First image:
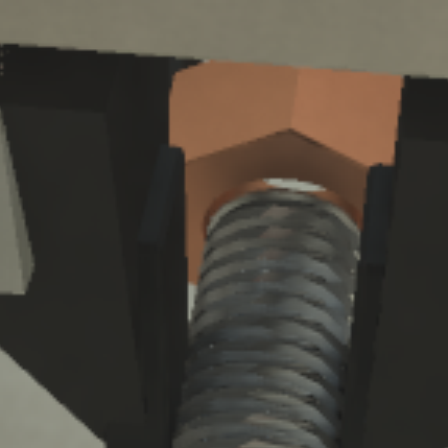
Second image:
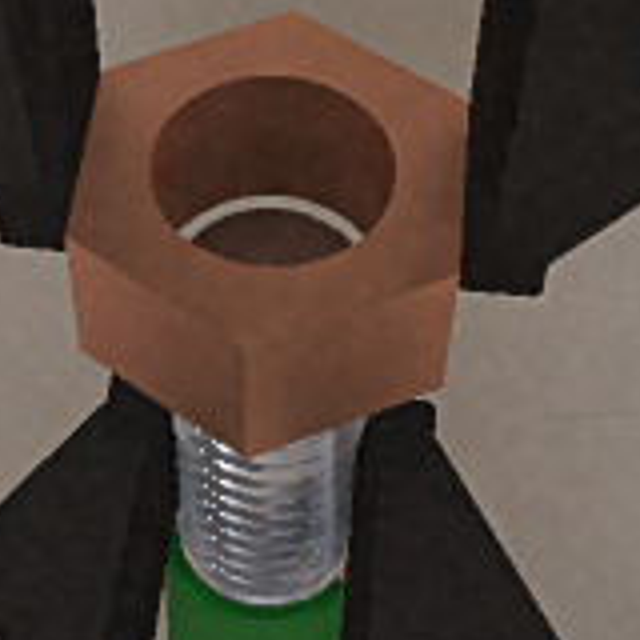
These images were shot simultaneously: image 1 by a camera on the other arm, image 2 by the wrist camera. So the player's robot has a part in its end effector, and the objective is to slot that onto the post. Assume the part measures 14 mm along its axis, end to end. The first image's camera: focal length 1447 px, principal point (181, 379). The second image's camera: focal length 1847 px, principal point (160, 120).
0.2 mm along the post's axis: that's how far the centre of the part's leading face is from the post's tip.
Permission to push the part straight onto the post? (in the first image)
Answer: Yes. It's lined up and straight, so guide it straight on.
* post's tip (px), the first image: (286, 238)
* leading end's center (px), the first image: (286, 237)
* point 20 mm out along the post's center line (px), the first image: (307, 93)
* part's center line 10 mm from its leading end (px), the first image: (297, 161)
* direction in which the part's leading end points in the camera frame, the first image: [-0.15, 0.82, -0.55]
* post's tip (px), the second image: (270, 286)
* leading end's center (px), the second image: (270, 285)
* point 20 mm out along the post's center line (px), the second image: (272, 105)
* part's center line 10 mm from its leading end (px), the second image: (271, 200)
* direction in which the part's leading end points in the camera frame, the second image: [0.04, 0.65, 0.76]
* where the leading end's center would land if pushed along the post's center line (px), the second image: (270, 286)
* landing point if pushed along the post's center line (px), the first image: (286, 238)
